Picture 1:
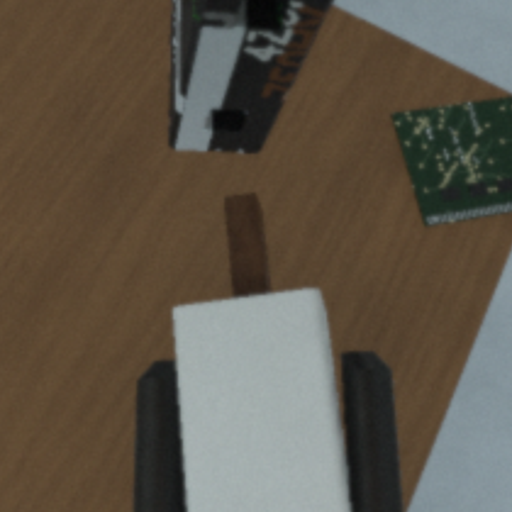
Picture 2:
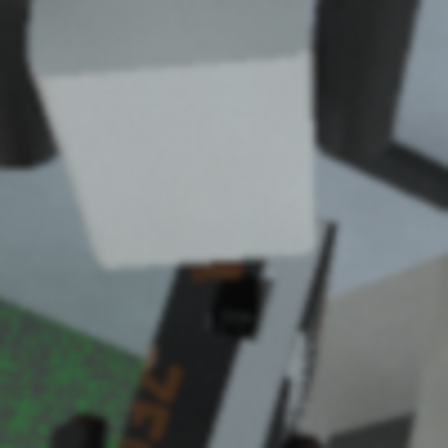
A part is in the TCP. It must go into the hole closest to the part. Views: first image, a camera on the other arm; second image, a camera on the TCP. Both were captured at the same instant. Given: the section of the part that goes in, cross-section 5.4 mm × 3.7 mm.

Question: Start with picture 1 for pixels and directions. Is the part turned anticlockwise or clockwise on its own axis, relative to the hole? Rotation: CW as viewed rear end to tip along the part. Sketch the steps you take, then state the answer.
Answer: Across its tip, its midline runs from x=227, y=204 to x=259, y=199
Matched to the hole, that would run from x=227, y=202 to x=258, y=201
So it's rolled about 18° anticlockwise
Answer: anticlockwise
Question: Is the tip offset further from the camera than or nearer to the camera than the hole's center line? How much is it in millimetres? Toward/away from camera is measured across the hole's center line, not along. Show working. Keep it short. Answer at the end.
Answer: Picture 1: tip at x=243, y=201, hole at x=225, y=121
Picture 2: tip at x=216, y=248, hole at x=239, y=302
Let g be the gap along the axis, d the offset away from picture 1's camera, and s the offset to the right in picture 1
s ≈ 1.9 mm
In picture 1 it looks 9.1 mm out along the axis: 0.9 g + 0.43 d = 9.1
In picture 2 it looks 4.0 mm out along the axis: 0.43 g + 0.9 d + 0.07 s = 4.0
Solving: g = 10.4 mm, d = -0.7 mm
Answer: 0.7 mm nearer
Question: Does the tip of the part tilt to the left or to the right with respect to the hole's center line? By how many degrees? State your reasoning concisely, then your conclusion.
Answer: Tip at x=243, y=201
30 mm back along its center line: x=272, y=479
If it were straight, that would be at x=248, y=481
The difference has a component of 24.4 px to the right
At about 9.85 px/mm, that's 24.4 / 9.85 = 2.5 mm
Its rear end leans asin(2.5 / 30) = 5° that way, so its tip points to the left
Answer: 5° left
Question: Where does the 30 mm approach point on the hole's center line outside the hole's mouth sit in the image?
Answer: x=228, y=377
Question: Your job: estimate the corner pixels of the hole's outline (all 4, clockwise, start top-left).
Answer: x=210, y=109, x=248, y=111, x=239, y=133, x=204, y=131
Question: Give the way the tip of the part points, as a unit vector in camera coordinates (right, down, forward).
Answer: [-0.11, -0.94, 0.33]
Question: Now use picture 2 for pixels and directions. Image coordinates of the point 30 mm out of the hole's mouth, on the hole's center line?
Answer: x=247, y=97
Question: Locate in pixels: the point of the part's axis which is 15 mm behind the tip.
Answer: x=198, y=139
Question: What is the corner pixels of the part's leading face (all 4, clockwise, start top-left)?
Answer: x=191, y=219, x=238, y=215, x=241, y=277, x=194, y=281
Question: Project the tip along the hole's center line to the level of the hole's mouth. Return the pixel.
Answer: x=216, y=307
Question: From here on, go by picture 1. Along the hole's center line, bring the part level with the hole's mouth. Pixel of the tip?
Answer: x=241, y=119
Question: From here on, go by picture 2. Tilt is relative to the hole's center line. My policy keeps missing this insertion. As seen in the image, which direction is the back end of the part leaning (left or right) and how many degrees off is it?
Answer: Left, 5 degrees
